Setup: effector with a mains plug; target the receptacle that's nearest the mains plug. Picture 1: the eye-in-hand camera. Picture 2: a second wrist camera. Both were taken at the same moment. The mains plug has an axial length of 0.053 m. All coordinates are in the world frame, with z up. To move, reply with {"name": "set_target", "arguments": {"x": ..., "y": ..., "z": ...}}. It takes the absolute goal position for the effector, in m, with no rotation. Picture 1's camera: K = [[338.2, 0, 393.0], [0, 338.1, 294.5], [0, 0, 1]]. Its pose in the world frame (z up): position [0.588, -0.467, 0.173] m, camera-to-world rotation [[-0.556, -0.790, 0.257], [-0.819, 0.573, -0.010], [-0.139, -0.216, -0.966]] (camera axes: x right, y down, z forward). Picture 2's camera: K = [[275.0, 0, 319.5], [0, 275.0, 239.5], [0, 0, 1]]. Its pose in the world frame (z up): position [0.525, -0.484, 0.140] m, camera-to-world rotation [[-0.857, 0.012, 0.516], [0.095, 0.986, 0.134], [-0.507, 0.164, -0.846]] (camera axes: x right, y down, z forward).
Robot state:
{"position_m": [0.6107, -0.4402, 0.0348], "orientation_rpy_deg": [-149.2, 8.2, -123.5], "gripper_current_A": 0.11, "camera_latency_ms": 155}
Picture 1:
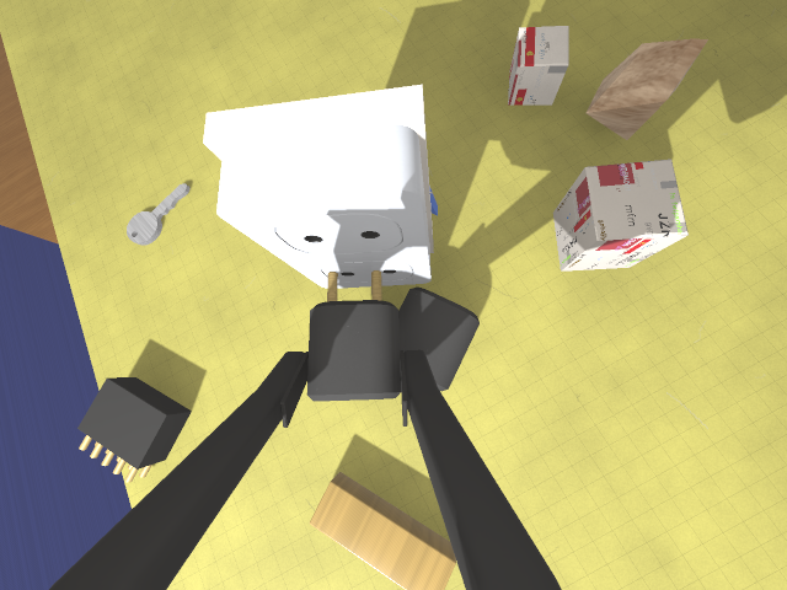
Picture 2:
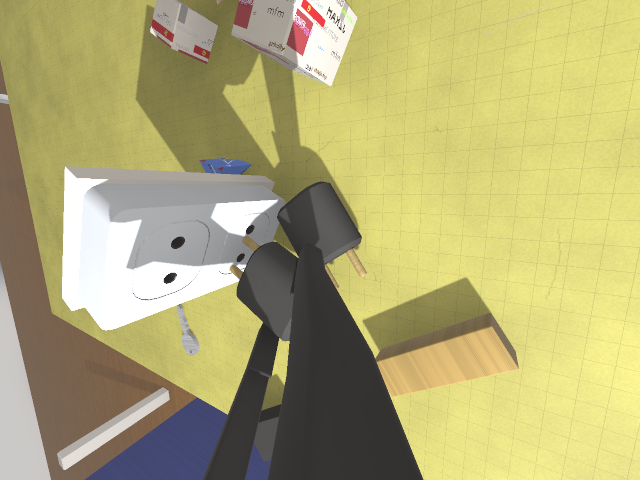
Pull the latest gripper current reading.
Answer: 0.11 A

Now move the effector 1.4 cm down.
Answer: {"name": "set_target", "arguments": {"x": 0.6107, "y": -0.4402, "z": 0.0208}}
